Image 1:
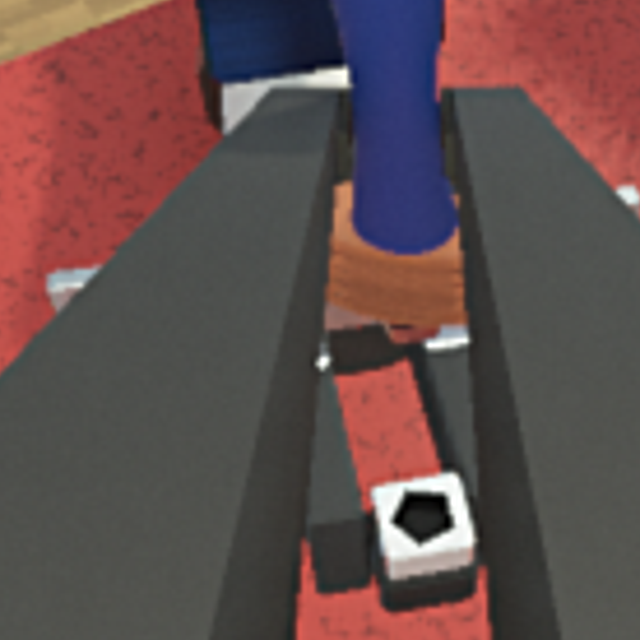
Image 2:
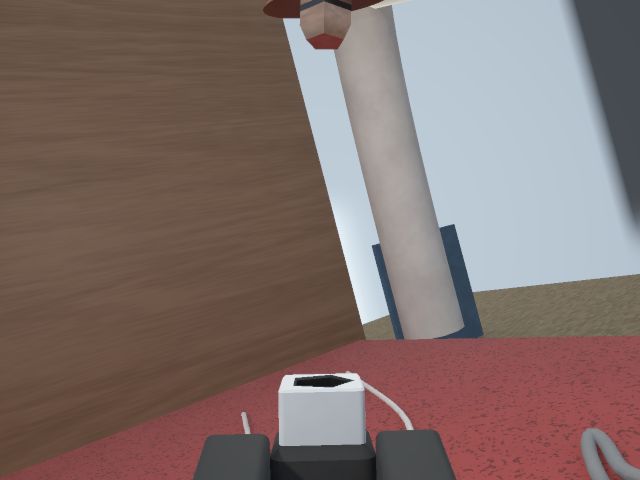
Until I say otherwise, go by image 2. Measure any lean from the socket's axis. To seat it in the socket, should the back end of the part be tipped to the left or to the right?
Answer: left
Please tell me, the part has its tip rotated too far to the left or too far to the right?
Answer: Too far to the left.
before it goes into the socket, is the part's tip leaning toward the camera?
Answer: yes
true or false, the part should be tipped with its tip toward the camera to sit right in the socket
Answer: false
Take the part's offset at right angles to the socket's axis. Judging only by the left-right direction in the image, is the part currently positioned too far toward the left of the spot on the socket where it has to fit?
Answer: No
